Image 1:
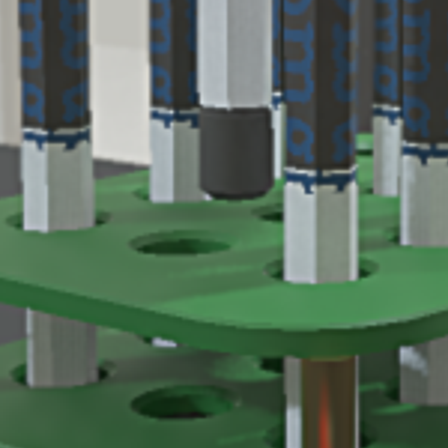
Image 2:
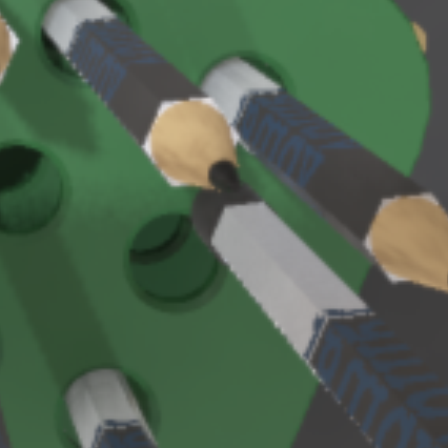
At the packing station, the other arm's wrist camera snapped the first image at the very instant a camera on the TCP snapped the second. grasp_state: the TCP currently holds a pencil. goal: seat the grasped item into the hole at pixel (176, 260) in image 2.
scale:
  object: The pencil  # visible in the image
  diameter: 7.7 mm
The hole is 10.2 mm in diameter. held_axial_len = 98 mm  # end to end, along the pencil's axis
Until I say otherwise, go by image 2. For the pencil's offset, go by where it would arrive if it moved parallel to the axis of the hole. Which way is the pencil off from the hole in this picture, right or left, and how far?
Right, 3.8 mm
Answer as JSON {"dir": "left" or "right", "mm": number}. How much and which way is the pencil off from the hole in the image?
{"dir": "right", "mm": 3.8}
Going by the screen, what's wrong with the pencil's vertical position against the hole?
It's high
